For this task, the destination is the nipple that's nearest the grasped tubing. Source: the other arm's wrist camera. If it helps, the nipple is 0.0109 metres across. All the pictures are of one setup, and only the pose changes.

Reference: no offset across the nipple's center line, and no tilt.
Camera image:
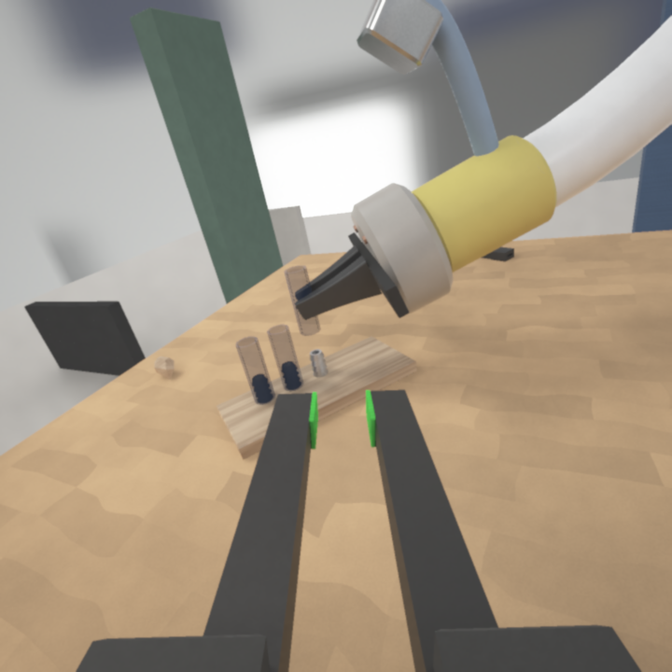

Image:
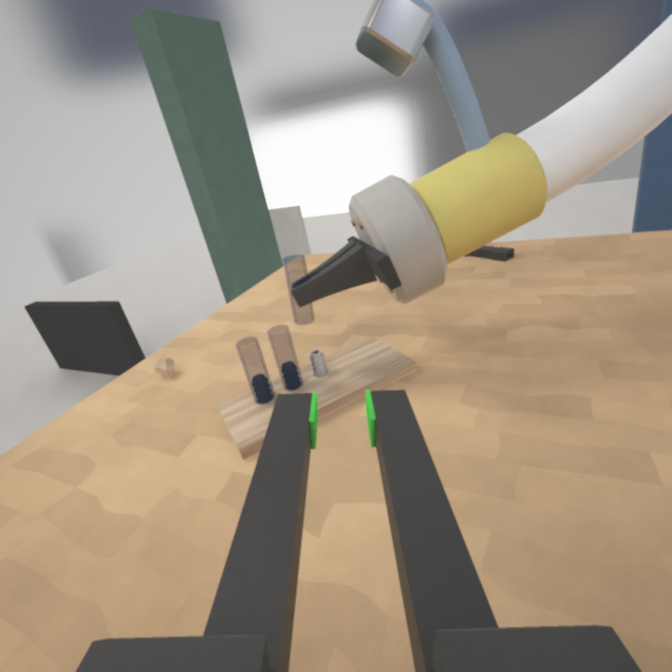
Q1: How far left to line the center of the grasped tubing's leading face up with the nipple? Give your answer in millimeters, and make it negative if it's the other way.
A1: -2.2
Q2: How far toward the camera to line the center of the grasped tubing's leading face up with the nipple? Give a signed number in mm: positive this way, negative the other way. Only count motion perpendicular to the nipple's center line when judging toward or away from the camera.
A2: 4.7
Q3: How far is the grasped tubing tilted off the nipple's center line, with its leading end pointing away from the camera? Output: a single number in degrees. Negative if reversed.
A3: 0
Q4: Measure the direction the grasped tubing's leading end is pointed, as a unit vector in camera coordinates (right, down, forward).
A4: [0.12, 0.89, 0.43]
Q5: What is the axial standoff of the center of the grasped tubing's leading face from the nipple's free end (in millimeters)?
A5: 22.6

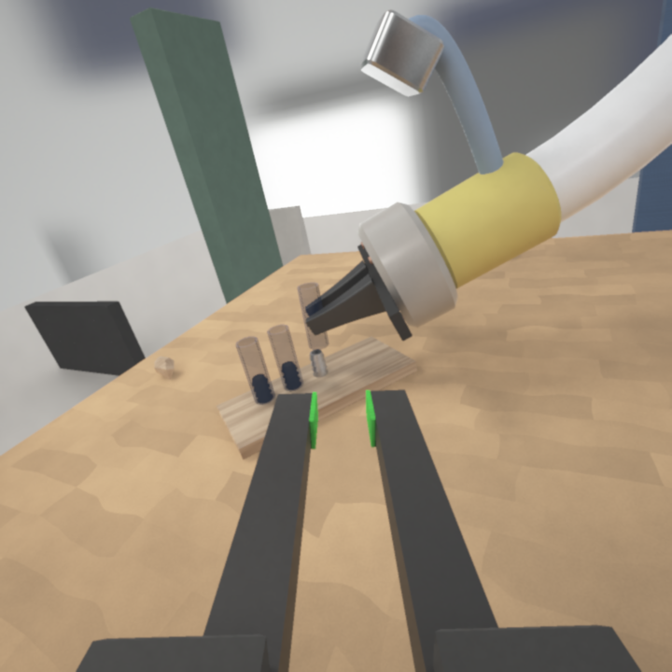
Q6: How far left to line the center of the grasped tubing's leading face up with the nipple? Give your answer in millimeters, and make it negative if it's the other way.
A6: 3.4
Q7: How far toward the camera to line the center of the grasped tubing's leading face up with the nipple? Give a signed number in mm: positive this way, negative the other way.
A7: 4.1
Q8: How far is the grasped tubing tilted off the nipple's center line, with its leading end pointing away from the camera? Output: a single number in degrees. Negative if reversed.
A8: -2
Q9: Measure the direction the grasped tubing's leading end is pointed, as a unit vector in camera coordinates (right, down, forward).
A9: [0.15, 0.90, 0.40]
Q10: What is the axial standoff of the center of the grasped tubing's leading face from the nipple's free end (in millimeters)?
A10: 2.3

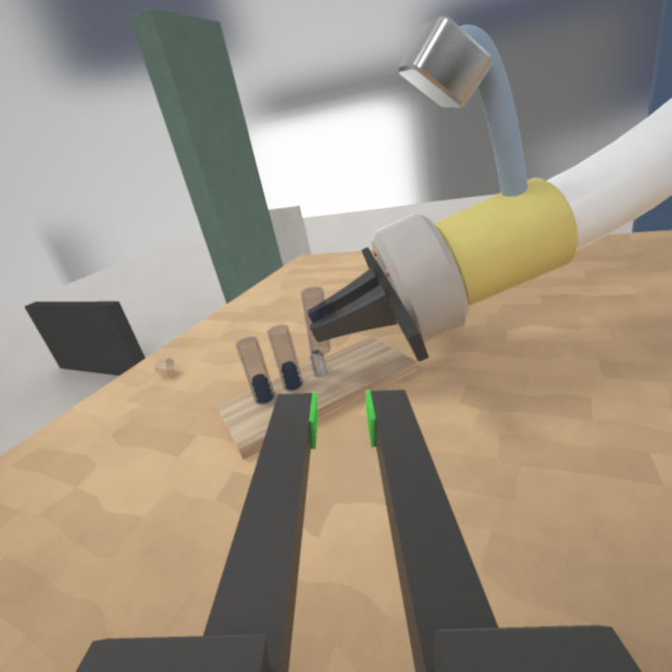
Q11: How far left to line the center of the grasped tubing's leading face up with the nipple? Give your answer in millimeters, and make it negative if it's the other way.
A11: 3.7
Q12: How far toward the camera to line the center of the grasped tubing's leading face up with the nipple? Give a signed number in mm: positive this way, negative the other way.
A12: -4.6
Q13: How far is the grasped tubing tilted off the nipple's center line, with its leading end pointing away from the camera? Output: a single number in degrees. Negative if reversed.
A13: 6
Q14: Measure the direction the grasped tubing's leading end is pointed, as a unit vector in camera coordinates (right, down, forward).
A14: [0.10, 0.85, 0.52]
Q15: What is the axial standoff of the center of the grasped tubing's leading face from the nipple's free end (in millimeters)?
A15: 3.3

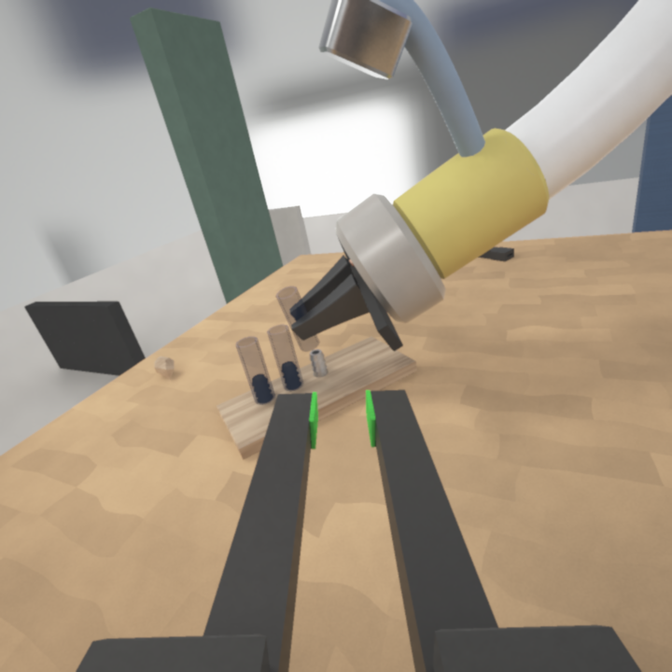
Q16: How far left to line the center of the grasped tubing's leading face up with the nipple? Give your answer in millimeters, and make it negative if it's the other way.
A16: -2.6
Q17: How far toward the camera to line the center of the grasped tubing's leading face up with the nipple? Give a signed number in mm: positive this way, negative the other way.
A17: 0.5
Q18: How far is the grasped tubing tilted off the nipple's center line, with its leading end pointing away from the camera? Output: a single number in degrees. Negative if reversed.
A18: 9
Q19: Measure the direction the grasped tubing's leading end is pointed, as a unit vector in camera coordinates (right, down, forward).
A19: [0.30, 0.76, 0.58]
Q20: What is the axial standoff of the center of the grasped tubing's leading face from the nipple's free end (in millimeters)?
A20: 6.3
